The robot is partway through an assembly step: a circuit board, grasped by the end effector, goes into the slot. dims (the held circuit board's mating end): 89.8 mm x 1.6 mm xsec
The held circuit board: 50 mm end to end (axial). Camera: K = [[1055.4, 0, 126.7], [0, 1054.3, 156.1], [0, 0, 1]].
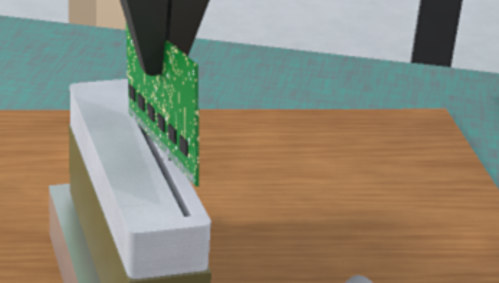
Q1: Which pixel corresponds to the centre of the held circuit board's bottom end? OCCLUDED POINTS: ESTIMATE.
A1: x=161, y=147
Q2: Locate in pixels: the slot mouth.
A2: x=159, y=160
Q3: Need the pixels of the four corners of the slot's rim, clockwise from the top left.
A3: x=133, y=114, x=139, y=114, x=191, y=214, x=183, y=215
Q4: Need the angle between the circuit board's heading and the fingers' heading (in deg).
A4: 7°
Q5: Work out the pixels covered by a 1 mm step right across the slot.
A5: 2.3
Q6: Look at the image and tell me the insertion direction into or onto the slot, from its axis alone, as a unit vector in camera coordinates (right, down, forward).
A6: [-0.01, 0.87, 0.49]
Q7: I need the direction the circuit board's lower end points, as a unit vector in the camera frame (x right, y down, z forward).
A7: [0.03, 0.92, 0.38]
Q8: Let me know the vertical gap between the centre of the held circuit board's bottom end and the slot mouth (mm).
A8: 7.5 mm
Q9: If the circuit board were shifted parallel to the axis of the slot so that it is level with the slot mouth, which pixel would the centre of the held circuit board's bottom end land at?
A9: x=160, y=162
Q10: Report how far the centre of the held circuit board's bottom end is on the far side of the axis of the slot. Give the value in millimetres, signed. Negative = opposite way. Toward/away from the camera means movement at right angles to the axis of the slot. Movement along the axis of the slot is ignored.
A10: -1.6
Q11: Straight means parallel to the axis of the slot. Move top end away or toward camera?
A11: toward
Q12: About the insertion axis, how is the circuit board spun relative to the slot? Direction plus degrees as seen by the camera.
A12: CCW 4°
